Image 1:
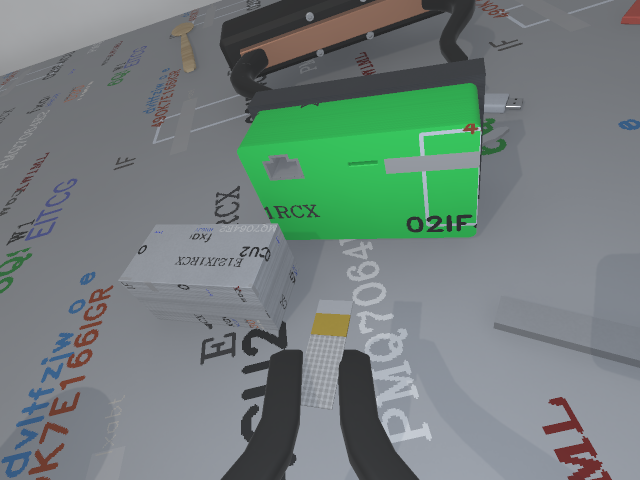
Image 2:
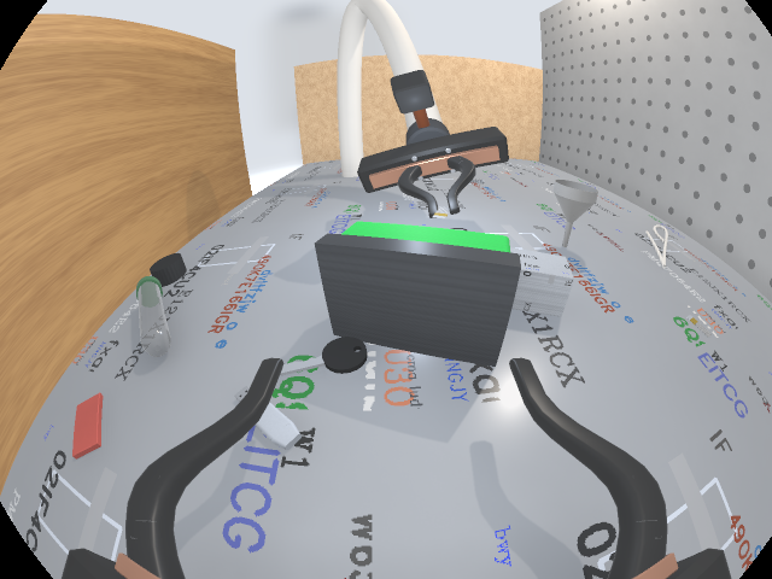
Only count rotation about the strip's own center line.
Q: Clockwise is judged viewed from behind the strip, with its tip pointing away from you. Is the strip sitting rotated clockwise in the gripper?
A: No

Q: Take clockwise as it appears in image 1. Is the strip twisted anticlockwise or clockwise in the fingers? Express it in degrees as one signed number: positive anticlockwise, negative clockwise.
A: +16

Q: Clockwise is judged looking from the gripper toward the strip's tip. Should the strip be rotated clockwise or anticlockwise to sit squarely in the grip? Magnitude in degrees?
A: Clockwise, 16 deg

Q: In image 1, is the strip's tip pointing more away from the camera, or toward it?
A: Away
